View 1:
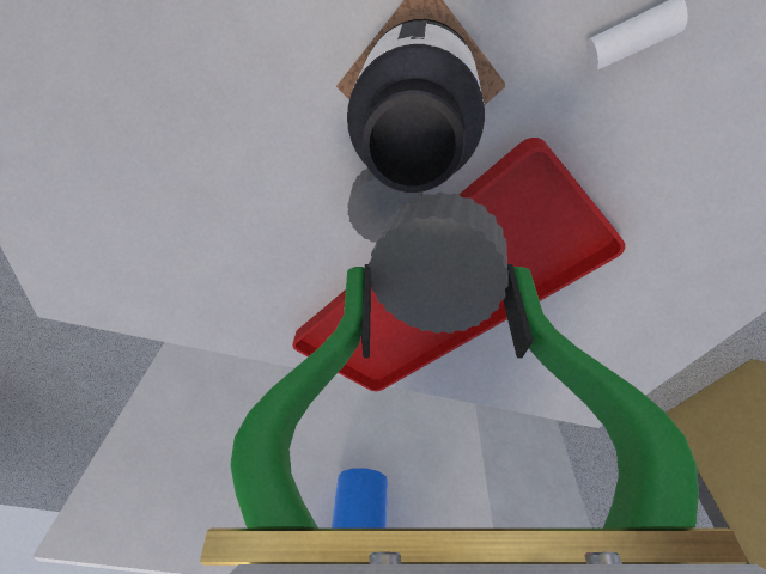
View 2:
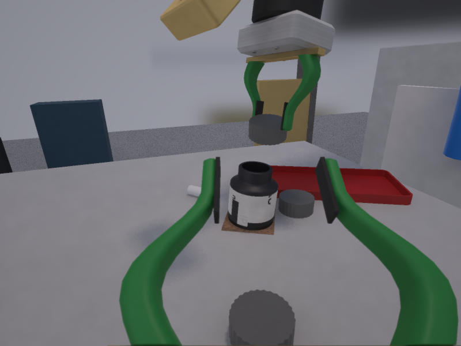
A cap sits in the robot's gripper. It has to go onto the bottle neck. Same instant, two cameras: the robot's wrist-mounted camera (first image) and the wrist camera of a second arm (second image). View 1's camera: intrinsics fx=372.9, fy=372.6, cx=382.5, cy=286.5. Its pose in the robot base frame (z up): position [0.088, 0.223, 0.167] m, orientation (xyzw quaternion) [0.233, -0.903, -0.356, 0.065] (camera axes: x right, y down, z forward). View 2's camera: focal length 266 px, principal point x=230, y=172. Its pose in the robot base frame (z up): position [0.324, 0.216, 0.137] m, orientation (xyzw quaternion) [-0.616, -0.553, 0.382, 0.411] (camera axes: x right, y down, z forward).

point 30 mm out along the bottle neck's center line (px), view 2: x=258, y=139
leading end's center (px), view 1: x=441, y=251
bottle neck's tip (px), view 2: x=255, y=166
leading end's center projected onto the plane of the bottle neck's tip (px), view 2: x=264, y=160
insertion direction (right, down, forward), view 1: [0.10, -0.71, 0.69]
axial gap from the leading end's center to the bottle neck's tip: 28.3 mm
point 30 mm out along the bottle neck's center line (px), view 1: x=406, y=193

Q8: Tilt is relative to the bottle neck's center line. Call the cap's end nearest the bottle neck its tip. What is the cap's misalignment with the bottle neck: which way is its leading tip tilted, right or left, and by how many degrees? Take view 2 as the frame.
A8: Right, 2 degrees

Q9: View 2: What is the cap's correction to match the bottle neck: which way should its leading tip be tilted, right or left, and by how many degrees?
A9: Left, 2 degrees

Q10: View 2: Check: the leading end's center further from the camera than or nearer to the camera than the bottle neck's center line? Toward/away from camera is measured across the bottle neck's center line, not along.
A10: further

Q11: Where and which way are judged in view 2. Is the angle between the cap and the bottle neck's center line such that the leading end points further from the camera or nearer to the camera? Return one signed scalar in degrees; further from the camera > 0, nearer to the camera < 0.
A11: +13

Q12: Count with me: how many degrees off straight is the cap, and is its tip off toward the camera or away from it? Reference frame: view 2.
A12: 13 degrees, away from the camera.
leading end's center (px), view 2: x=267, y=136
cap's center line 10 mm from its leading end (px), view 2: x=267, y=128
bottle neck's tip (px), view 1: x=411, y=147
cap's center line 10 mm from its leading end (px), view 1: x=438, y=267
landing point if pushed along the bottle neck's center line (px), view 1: x=441, y=205

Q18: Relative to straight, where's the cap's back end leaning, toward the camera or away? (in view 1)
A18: It's leaning toward the camera.

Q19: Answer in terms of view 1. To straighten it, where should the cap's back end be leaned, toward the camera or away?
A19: It should be leaned away from the camera.
